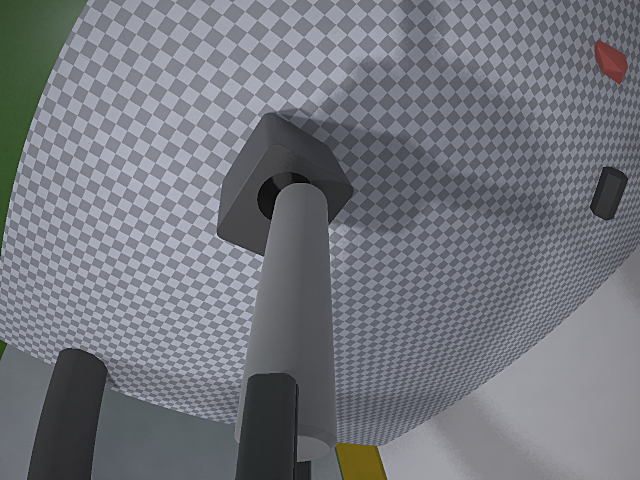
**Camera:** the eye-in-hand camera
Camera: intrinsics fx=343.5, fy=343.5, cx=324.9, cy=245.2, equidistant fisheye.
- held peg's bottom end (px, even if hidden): (301, 204)
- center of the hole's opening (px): (286, 198)
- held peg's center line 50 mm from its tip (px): (296, 267)
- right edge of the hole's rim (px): (315, 191)
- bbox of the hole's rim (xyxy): [257, 172, 315, 223]
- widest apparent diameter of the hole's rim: 59 px
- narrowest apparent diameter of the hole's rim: 51 px
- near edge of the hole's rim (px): (280, 173)
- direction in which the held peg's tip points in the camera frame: [-0.02, -0.59, 0.80]
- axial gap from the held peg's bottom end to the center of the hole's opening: 5.4 mm
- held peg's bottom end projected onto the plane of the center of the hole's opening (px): (300, 199)
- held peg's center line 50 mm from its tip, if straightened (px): (319, 267)
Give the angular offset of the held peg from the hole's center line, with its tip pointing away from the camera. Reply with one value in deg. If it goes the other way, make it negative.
3
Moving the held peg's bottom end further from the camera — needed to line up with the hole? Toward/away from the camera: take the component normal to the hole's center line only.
no
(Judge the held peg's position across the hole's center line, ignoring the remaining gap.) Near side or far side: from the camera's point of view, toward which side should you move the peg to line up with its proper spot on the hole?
Near side
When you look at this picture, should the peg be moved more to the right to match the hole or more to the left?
left
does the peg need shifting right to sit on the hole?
no
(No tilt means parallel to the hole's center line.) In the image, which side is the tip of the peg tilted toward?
Right
